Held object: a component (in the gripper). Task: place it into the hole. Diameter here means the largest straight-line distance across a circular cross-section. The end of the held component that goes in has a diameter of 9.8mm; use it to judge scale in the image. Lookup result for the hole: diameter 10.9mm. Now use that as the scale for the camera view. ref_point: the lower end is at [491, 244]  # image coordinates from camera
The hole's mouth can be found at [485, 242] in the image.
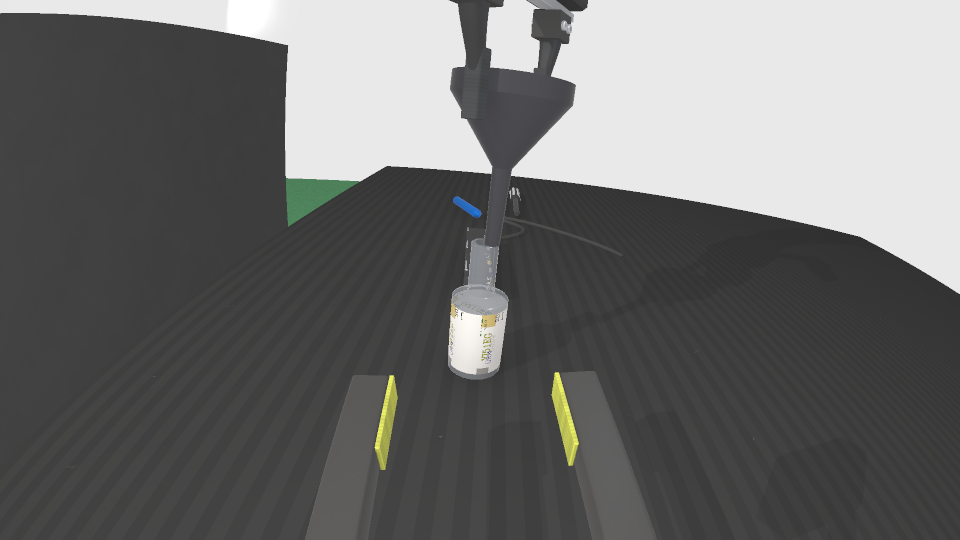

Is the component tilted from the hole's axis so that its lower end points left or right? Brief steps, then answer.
Lower end at [491, 244]
50 mm back along its center line: [504, 148]
If it were straight, that would be at [501, 148]
The difference has a component of 3.1 px right
At about 2.04 px/mm, that's 3.1 / 2.04 = 1.5 mm
Its top leans asin(1.5 / 50) = 2° that way, so its lower end points left
So: Left

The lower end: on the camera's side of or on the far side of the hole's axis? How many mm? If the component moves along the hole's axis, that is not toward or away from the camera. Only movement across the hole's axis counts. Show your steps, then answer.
Lower end at [491, 244], hole at [485, 242]
Gap along the axis ≈ 1.0 mm
Pushed straight in, it lands at [491, 246]
Its miss has a component of 3.0 px towards the camera
Scale that way ≈ 0.61 px/mm
Offset = 3.0 / 0.61 = 4.9 mm
So: Camera's side, 4.9 mm

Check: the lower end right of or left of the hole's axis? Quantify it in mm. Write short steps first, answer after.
Lower end at [491, 244], hole at [485, 242]
Gap along the axis ≈ 1.0 mm
Pushed straight in, it lands at [491, 246]
Its miss has a component of 6.5 px right
Scale that way ≈ 1.9 px/mm
Offset = 6.5 / 1.9 = 3.4 mm
So: Right, 3.4 mm
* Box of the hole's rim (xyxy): [475, 239, 495, 245]
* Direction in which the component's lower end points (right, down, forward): [-0.12, 0.92, 0.37]
